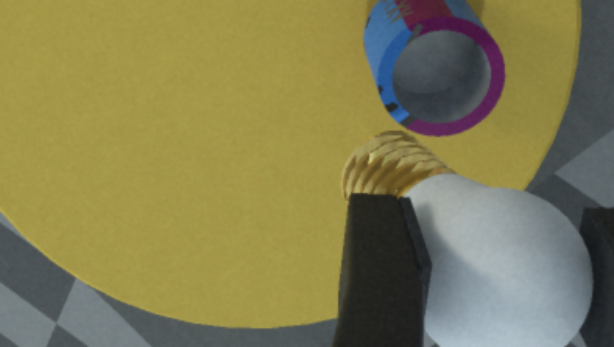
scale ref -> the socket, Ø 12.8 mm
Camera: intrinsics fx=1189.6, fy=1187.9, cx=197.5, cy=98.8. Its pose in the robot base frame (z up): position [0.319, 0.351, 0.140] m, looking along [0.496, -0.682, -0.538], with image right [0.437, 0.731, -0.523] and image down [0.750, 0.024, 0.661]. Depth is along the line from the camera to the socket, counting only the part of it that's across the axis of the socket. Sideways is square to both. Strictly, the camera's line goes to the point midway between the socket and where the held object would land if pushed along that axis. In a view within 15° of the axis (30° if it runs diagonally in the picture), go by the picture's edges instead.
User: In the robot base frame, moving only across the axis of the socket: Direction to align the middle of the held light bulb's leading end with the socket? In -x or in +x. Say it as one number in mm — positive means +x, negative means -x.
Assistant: -3.7

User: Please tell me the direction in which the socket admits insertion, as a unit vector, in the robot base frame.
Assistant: [0.23, -0.63, -0.74]

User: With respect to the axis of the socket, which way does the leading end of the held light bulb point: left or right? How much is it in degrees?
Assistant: Left, 19.7°

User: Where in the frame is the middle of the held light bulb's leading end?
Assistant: (380, 171)

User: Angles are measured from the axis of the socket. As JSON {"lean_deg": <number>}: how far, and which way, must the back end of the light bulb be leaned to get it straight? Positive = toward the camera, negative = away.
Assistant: {"lean_deg": 16.3}

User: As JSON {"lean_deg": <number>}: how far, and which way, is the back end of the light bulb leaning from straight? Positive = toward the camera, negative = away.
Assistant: {"lean_deg": -16.3}

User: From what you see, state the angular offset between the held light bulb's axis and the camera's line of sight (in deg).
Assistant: 42.8°

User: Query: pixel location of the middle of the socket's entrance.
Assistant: (441, 77)

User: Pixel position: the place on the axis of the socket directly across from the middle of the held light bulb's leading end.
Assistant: (456, 107)

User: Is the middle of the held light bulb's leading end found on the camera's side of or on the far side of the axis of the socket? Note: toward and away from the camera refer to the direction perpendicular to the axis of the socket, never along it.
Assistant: Far side

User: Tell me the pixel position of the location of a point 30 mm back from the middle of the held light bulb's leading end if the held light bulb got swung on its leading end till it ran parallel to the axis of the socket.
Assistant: (414, 288)

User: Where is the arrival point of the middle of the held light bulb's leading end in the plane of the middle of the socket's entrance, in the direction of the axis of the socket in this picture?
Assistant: (371, 137)

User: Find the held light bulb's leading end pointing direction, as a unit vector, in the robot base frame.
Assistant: [-0.06, -0.85, -0.52]

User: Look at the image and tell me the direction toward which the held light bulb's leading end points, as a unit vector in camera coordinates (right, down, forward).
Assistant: [-0.38, -0.41, 0.83]

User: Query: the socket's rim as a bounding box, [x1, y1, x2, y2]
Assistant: [391, 30, 490, 123]
